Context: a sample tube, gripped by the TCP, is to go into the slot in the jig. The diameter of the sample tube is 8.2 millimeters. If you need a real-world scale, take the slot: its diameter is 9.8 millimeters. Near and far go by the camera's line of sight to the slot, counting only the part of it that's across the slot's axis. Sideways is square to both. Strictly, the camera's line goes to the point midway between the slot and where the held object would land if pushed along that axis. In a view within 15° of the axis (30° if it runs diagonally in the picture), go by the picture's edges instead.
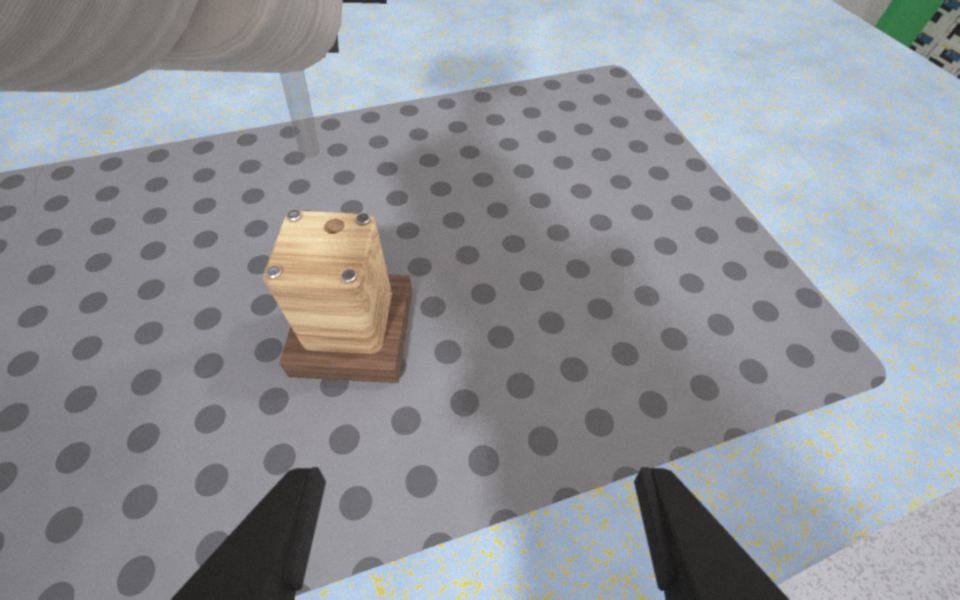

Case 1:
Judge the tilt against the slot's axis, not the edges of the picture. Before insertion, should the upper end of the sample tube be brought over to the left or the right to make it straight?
left

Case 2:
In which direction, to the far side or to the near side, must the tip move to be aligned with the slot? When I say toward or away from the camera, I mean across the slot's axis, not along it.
near side

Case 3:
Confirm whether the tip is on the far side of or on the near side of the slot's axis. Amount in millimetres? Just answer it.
far side, 2.9 mm

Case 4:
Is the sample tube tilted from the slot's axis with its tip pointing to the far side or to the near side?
near side

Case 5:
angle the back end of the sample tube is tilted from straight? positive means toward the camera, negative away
-1.8°
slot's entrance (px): (334, 226)
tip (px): (310, 156)
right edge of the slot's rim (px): (344, 223)
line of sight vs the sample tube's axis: 54.3°
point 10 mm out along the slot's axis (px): (329, 211)
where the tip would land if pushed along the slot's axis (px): (333, 222)
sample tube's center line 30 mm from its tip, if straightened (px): (288, 88)
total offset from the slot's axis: 2.9 mm
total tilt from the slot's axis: 5.1°
